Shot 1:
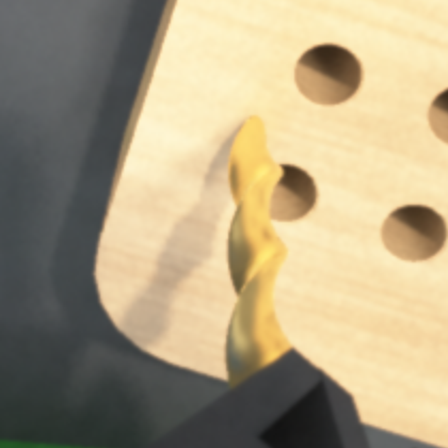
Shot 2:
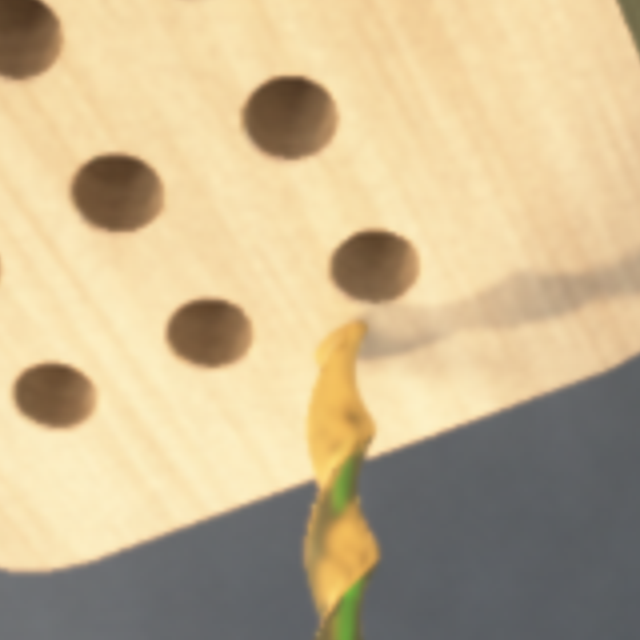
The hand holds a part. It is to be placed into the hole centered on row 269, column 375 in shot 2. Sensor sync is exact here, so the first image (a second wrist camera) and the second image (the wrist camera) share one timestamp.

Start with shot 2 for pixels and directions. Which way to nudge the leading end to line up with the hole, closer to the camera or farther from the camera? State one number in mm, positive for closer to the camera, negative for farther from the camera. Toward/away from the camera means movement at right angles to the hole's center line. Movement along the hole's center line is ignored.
5
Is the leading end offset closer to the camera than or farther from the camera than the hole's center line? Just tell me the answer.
Farther
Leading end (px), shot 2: (340, 342)
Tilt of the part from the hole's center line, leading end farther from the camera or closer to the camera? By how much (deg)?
1.2 degrees farther
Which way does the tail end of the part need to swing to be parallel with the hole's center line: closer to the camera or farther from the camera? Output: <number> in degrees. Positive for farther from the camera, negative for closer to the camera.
1.2
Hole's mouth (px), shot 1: (284, 194)
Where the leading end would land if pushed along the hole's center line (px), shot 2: (340, 340)
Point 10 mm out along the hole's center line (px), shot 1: (287, 264)
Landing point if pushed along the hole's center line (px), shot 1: (254, 137)
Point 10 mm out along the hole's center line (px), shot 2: (378, 380)
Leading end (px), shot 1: (254, 138)
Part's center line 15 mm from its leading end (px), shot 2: (342, 509)
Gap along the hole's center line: 0 mm
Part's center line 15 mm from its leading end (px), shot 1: (257, 243)
